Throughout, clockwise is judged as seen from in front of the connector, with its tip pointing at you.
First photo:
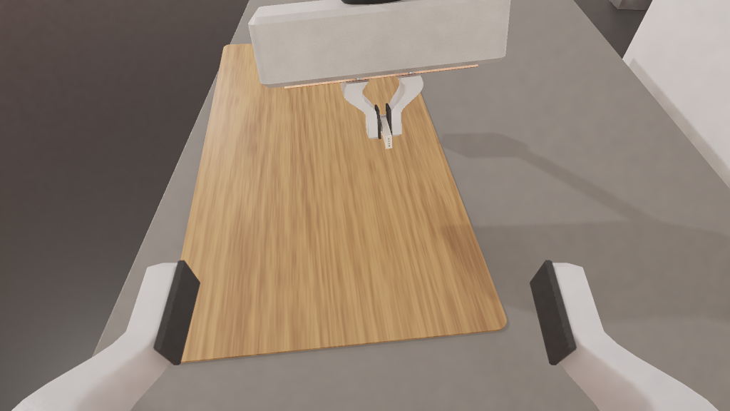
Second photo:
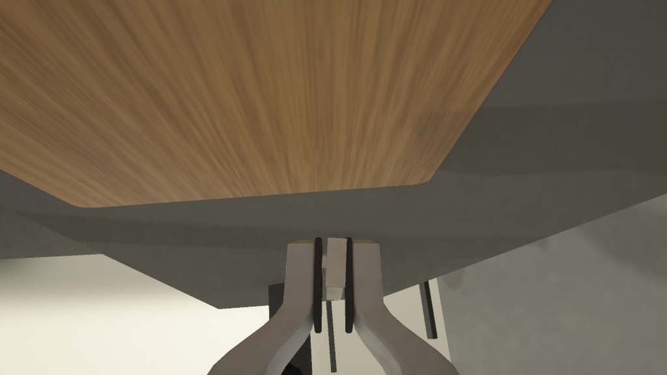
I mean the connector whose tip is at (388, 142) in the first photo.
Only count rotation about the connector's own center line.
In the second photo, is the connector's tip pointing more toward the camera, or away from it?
away
